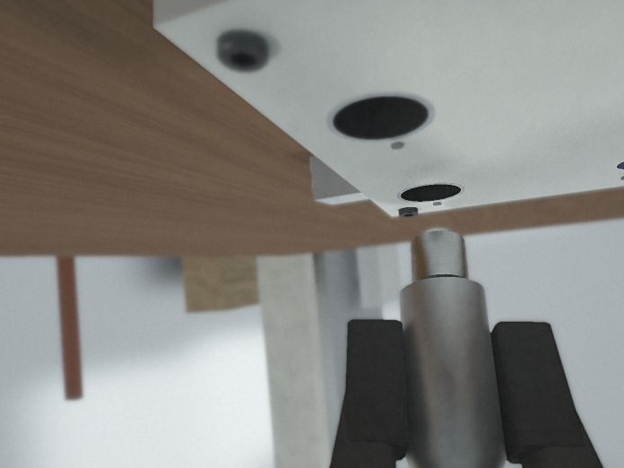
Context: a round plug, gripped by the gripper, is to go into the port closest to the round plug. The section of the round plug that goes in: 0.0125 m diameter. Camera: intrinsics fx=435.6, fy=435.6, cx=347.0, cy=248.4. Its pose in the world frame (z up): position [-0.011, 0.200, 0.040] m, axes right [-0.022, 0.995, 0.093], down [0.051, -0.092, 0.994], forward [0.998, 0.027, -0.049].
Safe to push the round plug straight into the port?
No. Swing the round plug's tail end 18 degrees away from the viewer, pivoting on its tip. Move the round plug 1 mm to the left and 8 mm toward the viewer. Then guide it straight in.

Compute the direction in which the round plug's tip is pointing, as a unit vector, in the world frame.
[0.41, 0.12, -0.90]

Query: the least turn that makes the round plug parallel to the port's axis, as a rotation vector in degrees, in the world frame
[-5, 18, 0]

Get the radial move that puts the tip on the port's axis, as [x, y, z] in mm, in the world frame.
[-8.0, -2.5, -1.0]

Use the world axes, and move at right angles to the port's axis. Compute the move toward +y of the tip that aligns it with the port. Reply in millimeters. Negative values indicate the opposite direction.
-2
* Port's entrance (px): [430, 193]
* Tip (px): [436, 237]
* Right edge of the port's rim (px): [460, 189]
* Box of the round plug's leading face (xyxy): [417, 227, 456, 245]
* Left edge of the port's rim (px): [400, 196]
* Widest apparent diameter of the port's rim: 60 px
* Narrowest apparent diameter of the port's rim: 16 px
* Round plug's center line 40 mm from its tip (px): [451, 421]
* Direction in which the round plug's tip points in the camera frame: [0.02, -0.89, 0.46]

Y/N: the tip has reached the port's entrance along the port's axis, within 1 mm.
No
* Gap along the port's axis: 8 mm
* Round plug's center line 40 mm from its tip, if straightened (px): [452, 418]
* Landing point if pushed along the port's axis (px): [433, 202]
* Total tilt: 18 degrees
